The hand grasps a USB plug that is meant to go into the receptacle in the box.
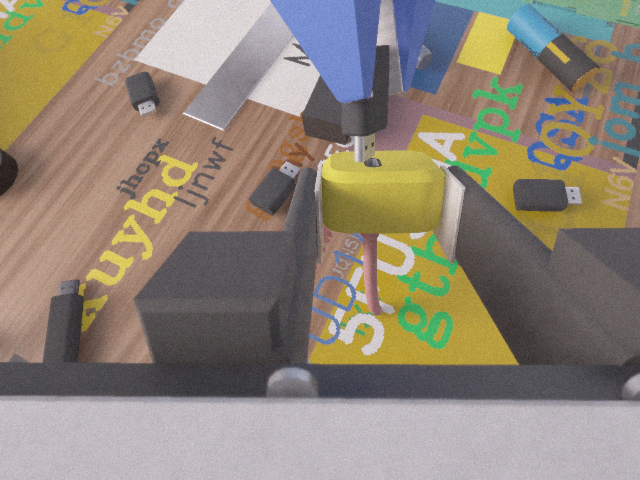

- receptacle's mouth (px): (372, 162)
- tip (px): (364, 158)
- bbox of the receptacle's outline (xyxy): [366, 158, 378, 166]
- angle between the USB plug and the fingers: 12 deg
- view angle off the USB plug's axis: 75 deg
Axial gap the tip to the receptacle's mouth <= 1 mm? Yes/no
no
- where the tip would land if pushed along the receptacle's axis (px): (364, 170)
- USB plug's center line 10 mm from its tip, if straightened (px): (365, 117)
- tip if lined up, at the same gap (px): (372, 151)
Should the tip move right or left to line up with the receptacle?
right
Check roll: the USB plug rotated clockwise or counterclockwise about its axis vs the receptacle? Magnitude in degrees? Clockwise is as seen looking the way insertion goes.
31 deg clockwise
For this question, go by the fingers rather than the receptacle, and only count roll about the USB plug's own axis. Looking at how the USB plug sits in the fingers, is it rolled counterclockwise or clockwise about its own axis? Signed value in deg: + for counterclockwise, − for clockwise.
4
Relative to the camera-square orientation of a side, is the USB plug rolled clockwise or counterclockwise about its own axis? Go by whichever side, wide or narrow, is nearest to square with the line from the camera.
clockwise
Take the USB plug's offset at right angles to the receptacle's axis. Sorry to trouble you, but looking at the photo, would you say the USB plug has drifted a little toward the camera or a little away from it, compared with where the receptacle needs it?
toward
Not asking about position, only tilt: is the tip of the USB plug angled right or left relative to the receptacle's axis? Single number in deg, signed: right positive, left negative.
1
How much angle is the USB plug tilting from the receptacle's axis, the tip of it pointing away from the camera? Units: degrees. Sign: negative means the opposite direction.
2
